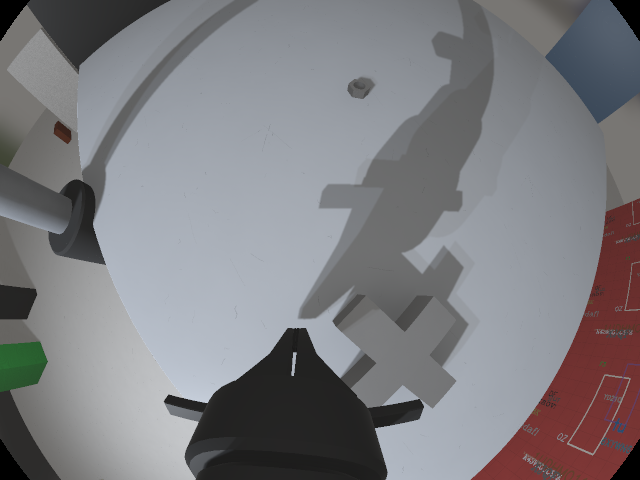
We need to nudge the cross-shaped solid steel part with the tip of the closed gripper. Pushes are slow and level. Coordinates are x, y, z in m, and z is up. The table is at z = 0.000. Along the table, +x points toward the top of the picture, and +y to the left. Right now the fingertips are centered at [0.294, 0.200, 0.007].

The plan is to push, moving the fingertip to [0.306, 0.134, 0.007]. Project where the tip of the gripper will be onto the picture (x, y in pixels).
[390, 311]

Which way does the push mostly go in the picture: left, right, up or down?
right

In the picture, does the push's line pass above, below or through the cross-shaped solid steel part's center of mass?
Above it

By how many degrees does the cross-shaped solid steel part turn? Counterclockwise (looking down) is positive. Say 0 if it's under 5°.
-41

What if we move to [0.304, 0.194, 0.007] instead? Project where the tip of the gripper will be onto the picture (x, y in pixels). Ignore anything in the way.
[305, 316]
